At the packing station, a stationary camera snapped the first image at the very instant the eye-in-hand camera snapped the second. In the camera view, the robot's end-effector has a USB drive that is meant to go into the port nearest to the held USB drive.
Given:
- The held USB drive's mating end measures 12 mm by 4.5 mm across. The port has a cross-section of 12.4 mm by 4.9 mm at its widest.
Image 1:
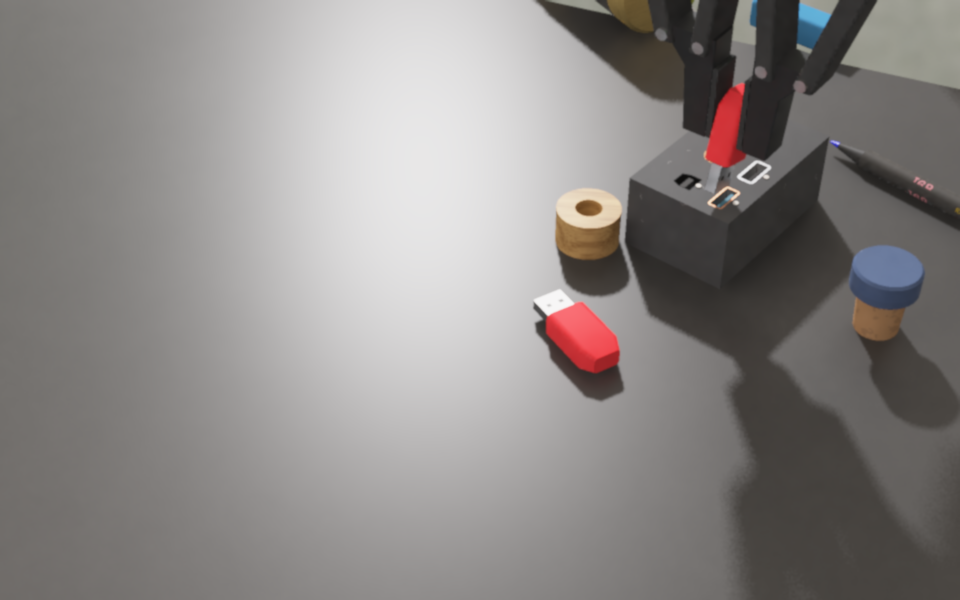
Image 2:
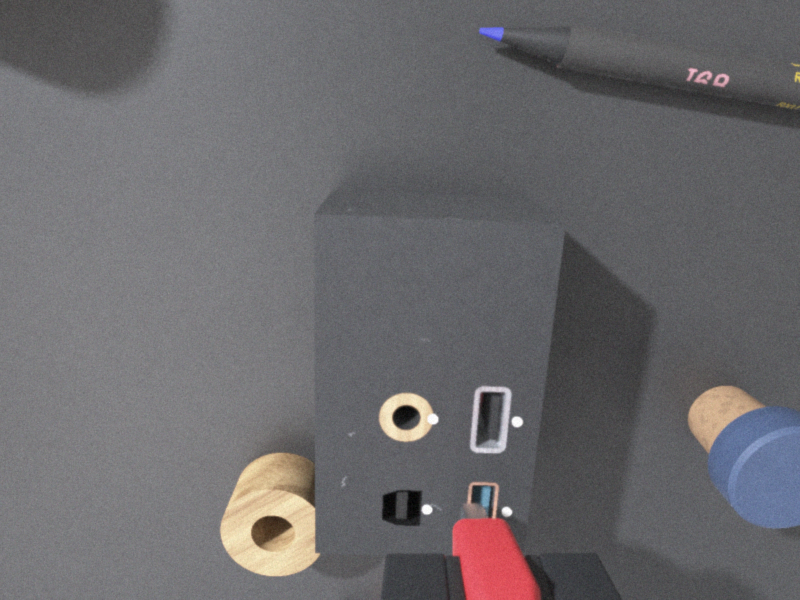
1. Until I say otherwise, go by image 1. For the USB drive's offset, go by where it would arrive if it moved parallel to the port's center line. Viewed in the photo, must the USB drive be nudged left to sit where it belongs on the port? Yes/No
No

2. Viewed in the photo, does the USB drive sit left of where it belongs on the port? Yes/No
Yes

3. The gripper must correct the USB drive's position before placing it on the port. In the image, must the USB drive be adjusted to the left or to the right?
To the right

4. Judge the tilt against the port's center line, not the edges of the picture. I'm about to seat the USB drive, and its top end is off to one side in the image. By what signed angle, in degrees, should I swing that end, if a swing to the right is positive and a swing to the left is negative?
-7°

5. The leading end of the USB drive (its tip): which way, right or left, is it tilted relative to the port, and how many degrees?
Left, 7°

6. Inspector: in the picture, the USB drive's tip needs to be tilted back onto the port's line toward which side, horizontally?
Right

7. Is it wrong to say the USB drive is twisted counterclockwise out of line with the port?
No

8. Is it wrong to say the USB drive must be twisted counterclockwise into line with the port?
Yes

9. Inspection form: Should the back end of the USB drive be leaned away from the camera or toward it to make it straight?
The back end should be leaned 13° toward the camera.
